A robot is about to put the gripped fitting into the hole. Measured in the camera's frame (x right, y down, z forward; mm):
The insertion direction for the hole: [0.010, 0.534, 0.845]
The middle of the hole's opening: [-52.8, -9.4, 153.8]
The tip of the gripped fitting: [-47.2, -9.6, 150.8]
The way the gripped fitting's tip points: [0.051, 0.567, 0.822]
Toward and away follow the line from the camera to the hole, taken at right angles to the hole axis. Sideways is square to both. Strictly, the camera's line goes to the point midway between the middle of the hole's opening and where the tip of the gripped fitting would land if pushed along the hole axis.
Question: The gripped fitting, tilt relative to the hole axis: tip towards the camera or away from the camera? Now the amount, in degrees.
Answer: 3 degrees towards
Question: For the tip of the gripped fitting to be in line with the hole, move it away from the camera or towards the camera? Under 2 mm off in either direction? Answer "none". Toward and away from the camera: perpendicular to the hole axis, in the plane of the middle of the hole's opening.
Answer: away
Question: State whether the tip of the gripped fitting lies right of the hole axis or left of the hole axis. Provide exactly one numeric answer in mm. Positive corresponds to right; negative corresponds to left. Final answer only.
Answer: +4
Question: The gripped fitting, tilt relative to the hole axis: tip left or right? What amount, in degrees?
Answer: 1 degree right
